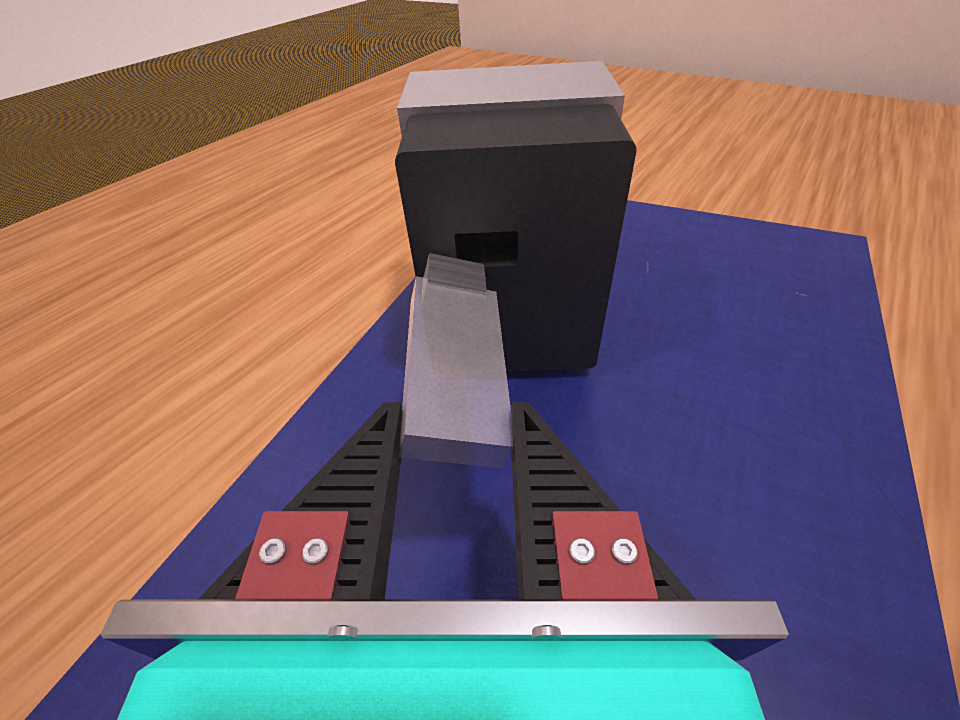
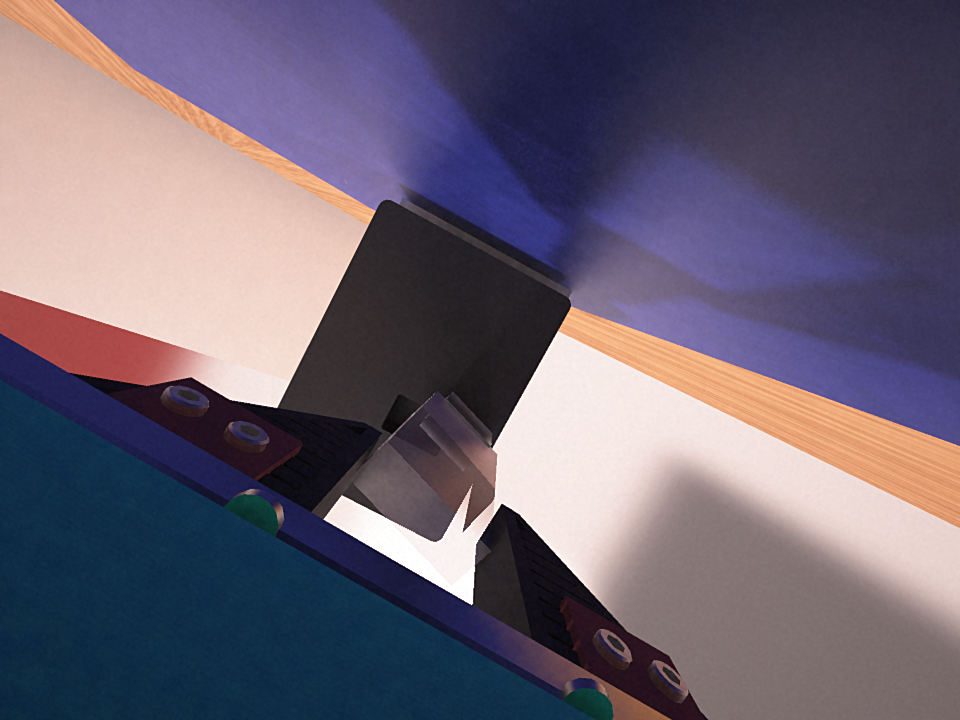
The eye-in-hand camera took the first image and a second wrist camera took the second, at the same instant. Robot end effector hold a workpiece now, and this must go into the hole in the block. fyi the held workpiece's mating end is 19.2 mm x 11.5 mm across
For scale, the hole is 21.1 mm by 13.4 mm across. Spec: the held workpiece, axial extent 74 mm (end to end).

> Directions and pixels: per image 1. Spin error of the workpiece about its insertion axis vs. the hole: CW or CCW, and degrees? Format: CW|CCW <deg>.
CW 18

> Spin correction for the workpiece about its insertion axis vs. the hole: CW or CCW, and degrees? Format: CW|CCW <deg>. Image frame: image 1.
CCW 18

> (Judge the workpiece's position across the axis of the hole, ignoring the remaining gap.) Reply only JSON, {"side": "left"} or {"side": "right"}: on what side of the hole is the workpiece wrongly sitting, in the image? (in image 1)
{"side": "left"}

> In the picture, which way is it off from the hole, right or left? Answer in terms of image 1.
left

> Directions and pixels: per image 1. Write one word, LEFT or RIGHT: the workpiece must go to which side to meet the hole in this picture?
RIGHT

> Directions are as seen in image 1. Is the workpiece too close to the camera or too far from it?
Too far

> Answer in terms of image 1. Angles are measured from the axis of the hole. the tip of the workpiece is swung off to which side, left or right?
left

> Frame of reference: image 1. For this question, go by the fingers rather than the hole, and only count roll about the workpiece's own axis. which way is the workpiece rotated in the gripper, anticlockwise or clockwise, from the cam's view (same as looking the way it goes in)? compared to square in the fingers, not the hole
clockwise

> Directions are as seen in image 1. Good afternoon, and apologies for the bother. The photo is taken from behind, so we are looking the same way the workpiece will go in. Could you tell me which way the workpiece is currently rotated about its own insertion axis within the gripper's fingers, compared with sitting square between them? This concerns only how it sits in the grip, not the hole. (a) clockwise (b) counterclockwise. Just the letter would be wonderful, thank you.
a

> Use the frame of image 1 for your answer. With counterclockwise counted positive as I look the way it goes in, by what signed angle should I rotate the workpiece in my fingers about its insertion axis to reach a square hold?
15°
